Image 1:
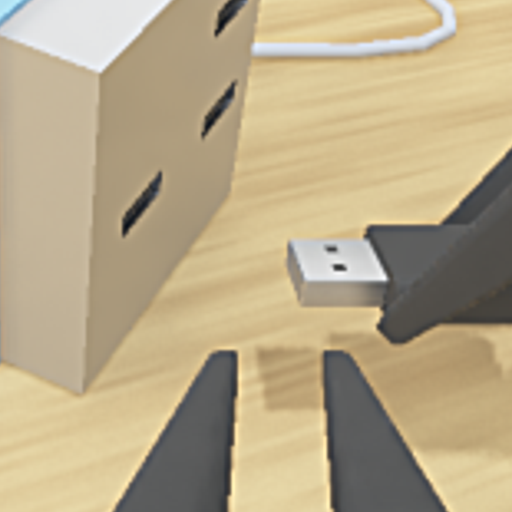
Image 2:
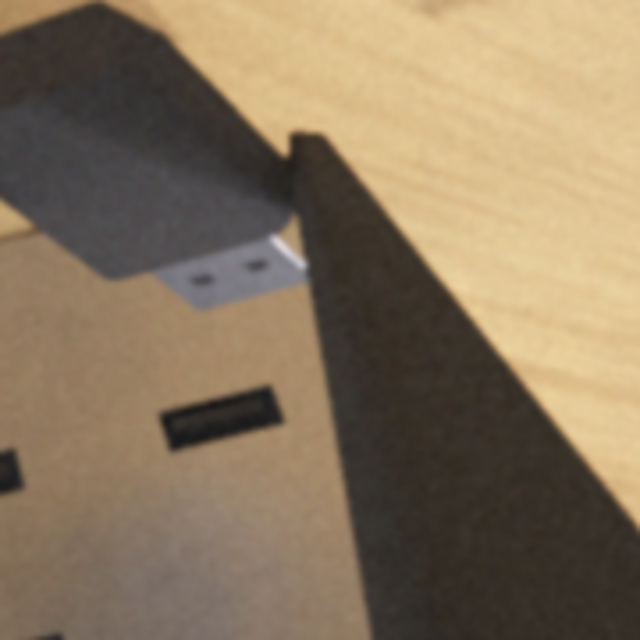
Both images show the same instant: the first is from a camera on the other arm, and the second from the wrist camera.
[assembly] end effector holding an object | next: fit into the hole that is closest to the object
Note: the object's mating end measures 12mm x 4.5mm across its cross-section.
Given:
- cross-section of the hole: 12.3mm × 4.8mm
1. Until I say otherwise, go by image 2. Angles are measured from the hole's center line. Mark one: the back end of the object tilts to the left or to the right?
left
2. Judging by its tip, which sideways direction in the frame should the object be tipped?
Left
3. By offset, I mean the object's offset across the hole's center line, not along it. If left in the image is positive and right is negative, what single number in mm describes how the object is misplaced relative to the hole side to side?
-2 mm
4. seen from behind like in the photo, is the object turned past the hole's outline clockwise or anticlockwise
clockwise
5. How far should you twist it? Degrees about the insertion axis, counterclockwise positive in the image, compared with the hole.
+16
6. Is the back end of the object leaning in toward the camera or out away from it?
toward
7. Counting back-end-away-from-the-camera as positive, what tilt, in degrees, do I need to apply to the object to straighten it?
13 degrees
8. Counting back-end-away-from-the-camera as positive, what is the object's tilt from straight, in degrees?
-13 degrees
